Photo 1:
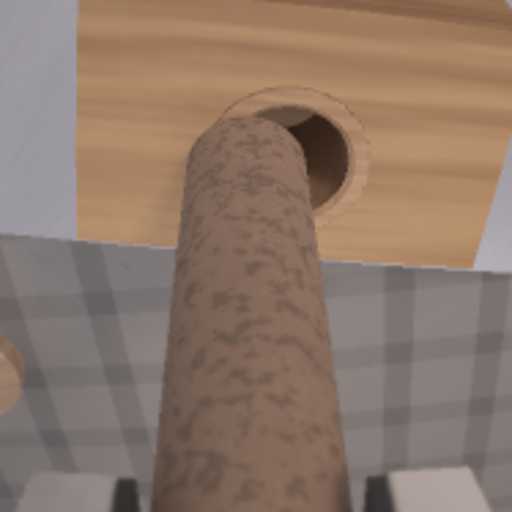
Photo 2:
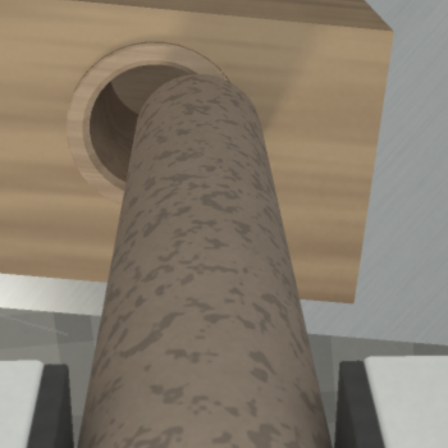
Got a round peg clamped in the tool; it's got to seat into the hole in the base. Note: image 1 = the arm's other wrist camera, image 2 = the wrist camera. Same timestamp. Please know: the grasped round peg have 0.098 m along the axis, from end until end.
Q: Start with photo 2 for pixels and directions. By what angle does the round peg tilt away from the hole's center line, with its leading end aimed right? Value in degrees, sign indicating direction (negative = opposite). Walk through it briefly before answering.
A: Leading end at (198, 134)
50 mm back along its center line: (201, 277)
If it were straight, that would be at (201, 277)
The difference has a component of 0.0 px right
At about 8.3 px/mm, that's 0.0 / 8.3 = 0.0 mm
Its tail end leans asin(0.0 / 50) = 0° that way
Final answer: 0
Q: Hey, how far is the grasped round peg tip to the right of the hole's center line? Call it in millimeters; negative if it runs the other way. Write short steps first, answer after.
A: Leading end at (198, 134), hole at (154, 129)
Gap along the axis ≈ 1.9 mm
Pushed straight in, it lands at (198, 131)
Its miss has a component of 43.8 px right
Scale that way ≈ 5.66 px/mm
Offset = 43.8 / 5.66 = 7.7 mm
Final answer: 7.7
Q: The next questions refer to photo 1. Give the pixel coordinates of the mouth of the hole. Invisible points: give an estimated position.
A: (287, 166)
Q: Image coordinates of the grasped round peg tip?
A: (246, 170)
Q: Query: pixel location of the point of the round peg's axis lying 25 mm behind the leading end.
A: (247, 248)
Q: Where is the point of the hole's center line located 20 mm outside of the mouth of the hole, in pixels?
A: (293, 225)
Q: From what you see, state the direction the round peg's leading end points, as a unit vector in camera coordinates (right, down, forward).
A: [-0.01, -0.50, 0.87]
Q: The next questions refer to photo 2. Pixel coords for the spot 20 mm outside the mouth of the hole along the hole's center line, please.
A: (149, 173)
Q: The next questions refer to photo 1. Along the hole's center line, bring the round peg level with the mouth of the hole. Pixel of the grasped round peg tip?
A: (246, 165)
